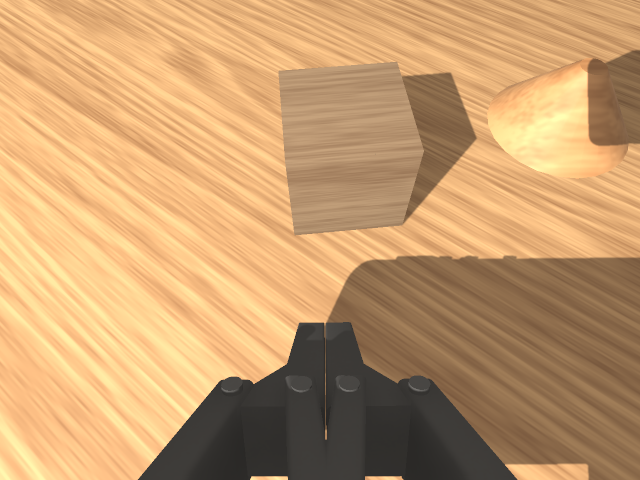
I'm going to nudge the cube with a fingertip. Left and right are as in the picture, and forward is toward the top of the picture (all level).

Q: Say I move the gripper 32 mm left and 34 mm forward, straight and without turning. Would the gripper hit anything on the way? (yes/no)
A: no

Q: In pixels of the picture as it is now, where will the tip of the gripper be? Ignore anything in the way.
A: (228, 252)

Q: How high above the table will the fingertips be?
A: 38 mm

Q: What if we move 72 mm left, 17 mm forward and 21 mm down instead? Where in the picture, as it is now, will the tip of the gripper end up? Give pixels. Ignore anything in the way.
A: (123, 322)

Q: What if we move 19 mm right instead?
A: (389, 352)

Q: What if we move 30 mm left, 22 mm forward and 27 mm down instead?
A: (246, 314)

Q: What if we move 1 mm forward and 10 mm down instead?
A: (325, 358)

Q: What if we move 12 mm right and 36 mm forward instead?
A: (361, 245)

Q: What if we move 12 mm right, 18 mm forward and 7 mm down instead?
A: (362, 302)
